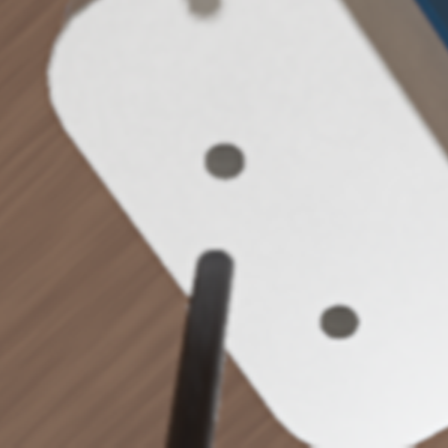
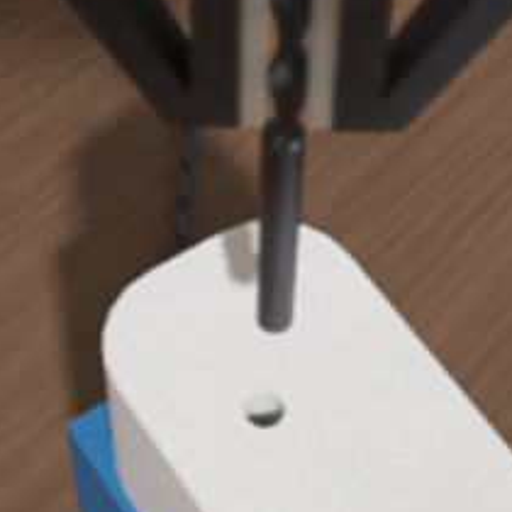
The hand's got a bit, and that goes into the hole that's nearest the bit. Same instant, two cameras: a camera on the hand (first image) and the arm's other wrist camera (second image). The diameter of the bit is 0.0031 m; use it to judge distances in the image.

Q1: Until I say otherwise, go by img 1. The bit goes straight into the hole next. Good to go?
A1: Yes. It's lined up and straight, so guide it straight in.
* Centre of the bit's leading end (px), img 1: (215, 263)
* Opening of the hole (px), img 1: (224, 161)
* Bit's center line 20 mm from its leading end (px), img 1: (190, 433)
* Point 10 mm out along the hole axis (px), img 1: (214, 227)
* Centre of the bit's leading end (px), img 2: (274, 319)
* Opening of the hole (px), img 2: (264, 409)
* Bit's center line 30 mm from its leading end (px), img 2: (286, 77)
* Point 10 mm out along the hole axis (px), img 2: (267, 349)
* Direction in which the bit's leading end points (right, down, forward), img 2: [-0.03, 0.64, 0.77]
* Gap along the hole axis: 1.48 cm
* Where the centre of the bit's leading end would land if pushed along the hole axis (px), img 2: (269, 410)
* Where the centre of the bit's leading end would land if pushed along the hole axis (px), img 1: (230, 162)
